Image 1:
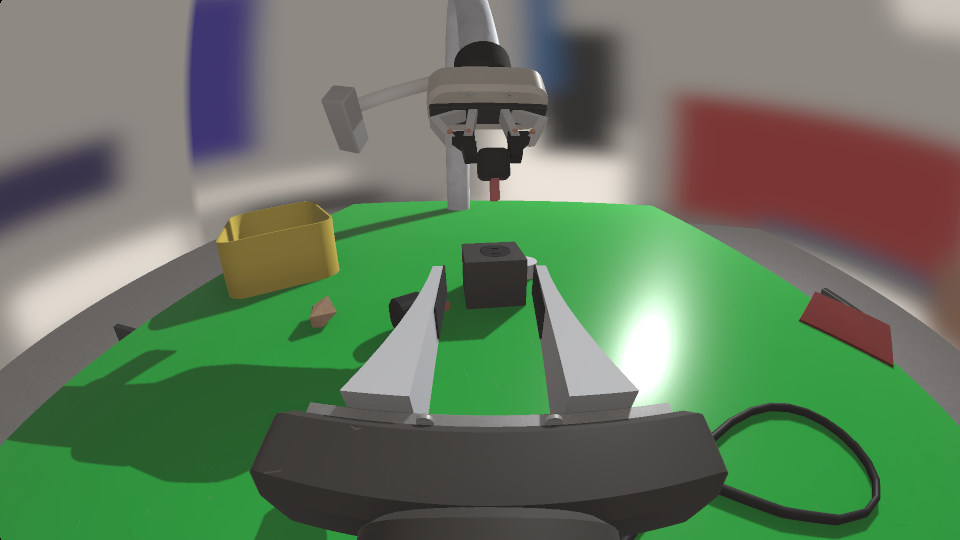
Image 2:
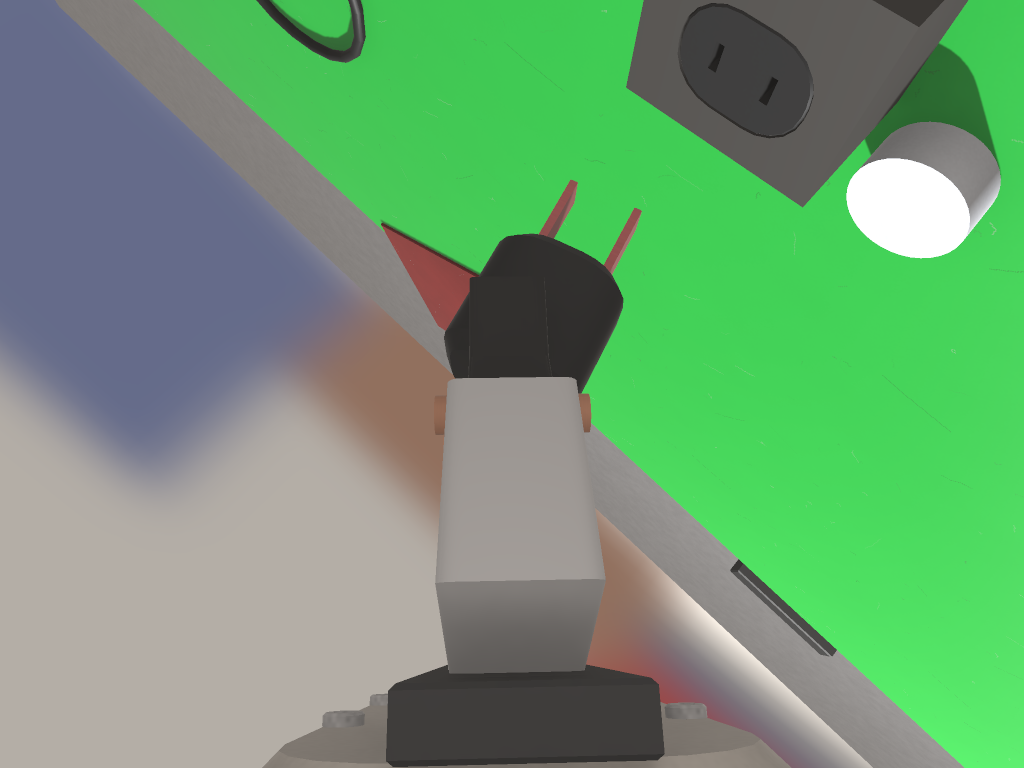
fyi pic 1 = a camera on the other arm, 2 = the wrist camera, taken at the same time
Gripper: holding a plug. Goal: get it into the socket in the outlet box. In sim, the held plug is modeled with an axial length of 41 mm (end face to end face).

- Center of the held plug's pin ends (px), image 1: [495, 200]
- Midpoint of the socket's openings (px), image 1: [495, 250]
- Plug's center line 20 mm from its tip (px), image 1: [493, 175]
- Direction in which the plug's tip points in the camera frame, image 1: [0.04, 0.99, 0.11]
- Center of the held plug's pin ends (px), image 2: [604, 203]
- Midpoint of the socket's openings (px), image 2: [741, 73]
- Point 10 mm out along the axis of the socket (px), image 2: [711, 103]
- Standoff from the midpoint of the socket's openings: 42.0 mm
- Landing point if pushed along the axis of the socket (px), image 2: [738, 71]
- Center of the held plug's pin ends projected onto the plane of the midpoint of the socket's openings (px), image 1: [495, 251]

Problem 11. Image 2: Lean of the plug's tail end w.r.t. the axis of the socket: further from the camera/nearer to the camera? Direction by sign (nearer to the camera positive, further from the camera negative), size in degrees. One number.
+5

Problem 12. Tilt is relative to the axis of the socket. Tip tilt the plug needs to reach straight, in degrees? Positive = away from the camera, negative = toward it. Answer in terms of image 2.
-5°

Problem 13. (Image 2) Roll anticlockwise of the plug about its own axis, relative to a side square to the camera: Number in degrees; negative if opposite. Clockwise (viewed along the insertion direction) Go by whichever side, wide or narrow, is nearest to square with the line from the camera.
+9

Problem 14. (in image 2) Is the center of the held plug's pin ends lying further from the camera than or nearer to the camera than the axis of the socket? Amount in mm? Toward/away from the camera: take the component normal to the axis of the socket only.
0.3 mm further

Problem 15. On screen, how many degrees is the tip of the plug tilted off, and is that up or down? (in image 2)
14°, up

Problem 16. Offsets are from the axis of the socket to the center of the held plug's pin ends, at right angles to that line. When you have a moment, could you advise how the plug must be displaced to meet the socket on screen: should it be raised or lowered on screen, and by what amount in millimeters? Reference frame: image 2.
Lowered, 0.7 mm

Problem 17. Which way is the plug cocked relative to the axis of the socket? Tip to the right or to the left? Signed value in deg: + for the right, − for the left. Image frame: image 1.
+2

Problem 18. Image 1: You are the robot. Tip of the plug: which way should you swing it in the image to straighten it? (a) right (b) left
b
